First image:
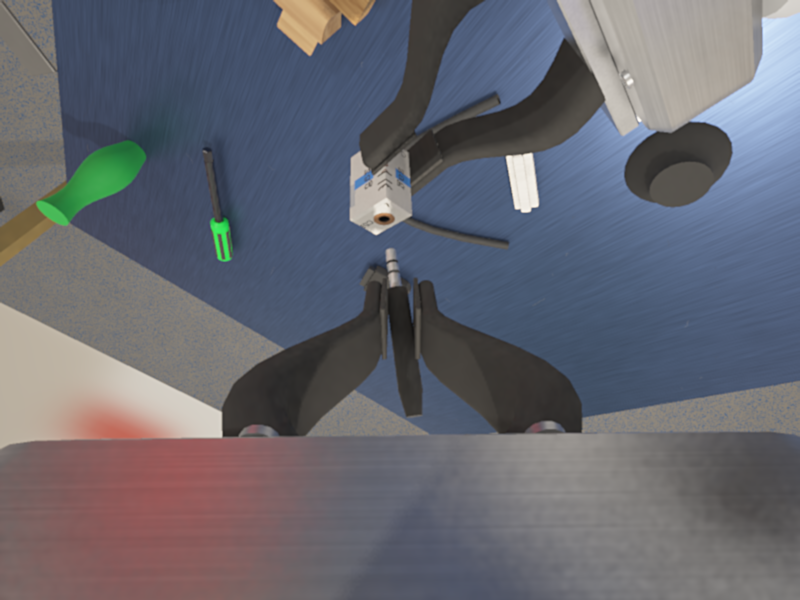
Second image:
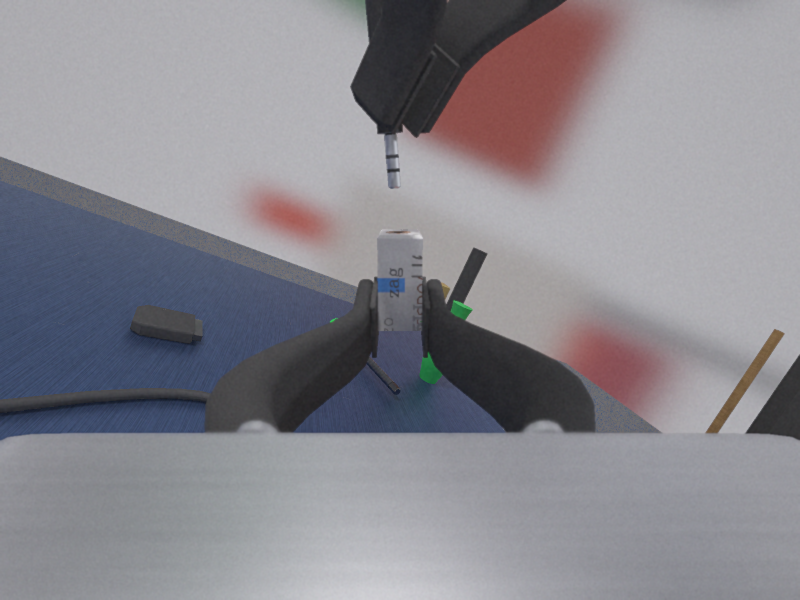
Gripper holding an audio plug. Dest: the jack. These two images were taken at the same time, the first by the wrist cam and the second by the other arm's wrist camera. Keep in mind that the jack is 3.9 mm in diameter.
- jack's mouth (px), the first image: [384, 219]
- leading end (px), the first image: [390, 250]
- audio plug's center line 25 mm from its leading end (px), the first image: [401, 324]
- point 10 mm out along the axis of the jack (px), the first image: [384, 245]
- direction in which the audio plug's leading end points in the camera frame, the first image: [-0.13, -0.92, 0.37]
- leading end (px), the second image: [394, 188]
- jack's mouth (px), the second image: [398, 232]
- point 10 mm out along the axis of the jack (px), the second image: [398, 196]
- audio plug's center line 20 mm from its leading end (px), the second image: [388, 107]
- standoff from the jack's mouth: 1.21 cm
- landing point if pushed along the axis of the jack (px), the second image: [394, 232]
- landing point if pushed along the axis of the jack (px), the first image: [389, 218]
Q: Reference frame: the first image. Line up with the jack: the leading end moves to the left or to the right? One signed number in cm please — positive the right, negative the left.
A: -0.18
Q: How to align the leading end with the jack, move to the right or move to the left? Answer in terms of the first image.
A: left
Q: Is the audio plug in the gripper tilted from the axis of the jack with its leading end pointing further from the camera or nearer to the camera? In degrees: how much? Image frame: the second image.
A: 3 deg further
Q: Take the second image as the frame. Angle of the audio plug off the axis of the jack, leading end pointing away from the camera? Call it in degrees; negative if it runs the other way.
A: 3
